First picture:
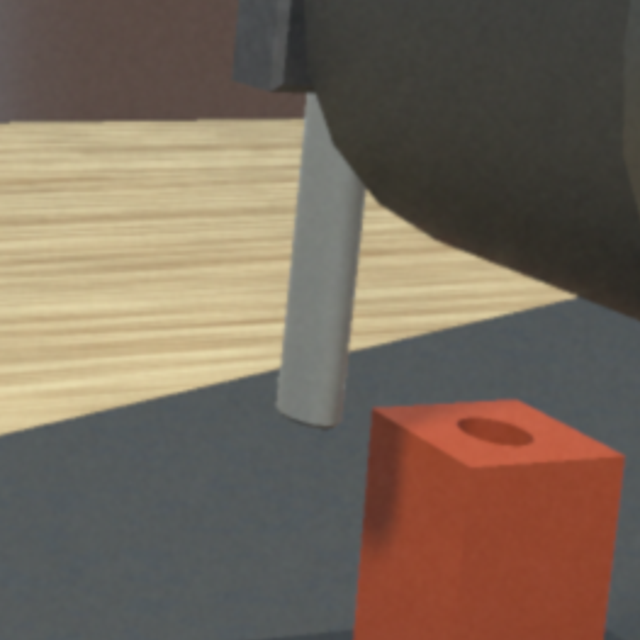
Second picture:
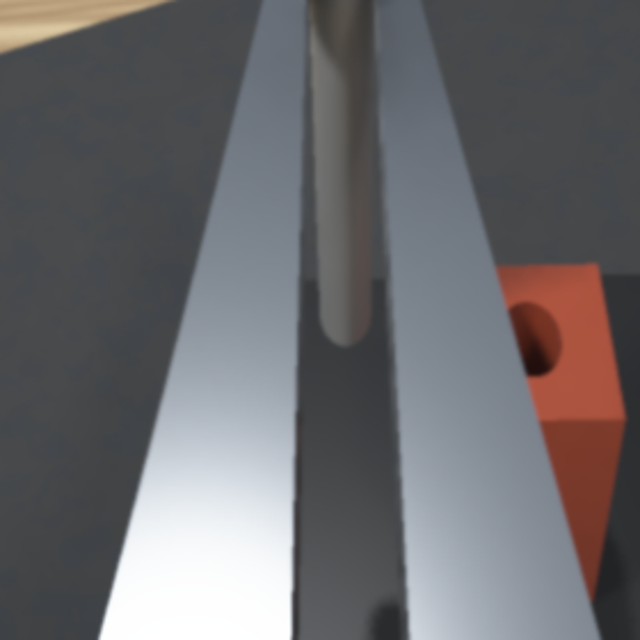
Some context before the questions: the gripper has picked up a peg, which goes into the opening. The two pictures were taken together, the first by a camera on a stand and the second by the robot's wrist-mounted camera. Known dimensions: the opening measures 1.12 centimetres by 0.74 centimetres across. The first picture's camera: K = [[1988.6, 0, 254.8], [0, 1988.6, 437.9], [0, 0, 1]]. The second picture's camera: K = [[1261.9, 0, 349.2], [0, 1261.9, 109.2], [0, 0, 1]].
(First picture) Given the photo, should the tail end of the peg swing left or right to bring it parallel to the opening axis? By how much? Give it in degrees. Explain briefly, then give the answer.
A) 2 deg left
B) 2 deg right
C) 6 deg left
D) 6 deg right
Bottom at (308, 417)
20 mm back along its center line: (327, 232)
If it were straight, that would be at (321, 232)
The difference has a component of 5.8 px right
At about 9.62 px/mm, that's 5.8 / 9.62 = 0.6 mm
Its tail end leans asin(0.6 / 20) = 2° that way, so its bottom points left
=> A
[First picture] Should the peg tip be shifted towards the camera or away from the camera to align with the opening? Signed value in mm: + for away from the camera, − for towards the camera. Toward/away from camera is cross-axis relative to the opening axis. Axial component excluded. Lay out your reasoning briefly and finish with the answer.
The first picture: bottom at (308, 417), opening at (494, 431)
The second picture: bottom at (345, 315), opening at (530, 338)
Let g be the gap along the axis, d the offset away from the first picture's camera, and s the offset to the right in the first picture
s ≈ -20.3 mm
In the first picture it looks -0.5 mm out along the axis: 0.96 g + 0.27 d + 0.01 s = -0.5
In the second picture it looks 0.2 mm out along the axis: 0.62 g + 0.74 d - 0.26 s = 0.2
Solving: g = 2.1 mm, d = -8.6 mm
=> +8.6
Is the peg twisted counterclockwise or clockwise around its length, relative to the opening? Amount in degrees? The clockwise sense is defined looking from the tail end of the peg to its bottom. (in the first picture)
Counterclockwise, 1 deg
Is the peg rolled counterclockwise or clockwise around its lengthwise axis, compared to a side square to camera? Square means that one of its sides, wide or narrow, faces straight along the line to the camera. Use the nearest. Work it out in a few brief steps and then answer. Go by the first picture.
Across its bottom, its midline runs from (287, 418) to (328, 417)
Square to the camera, that would run from (285, 415) to (331, 420)
So it's rolled about 28° counterclockwise
=> Counterclockwise
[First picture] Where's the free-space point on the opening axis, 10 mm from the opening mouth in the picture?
(503, 343)
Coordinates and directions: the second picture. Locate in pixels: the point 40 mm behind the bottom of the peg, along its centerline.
(342, 57)
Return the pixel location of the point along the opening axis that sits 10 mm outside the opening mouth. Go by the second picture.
(535, 283)
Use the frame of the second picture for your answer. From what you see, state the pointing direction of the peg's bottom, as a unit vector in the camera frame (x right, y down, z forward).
[0.01, 0.75, 0.67]
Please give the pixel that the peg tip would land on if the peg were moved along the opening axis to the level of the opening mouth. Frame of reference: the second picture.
(346, 327)
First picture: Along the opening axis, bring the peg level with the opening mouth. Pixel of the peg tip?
(306, 437)
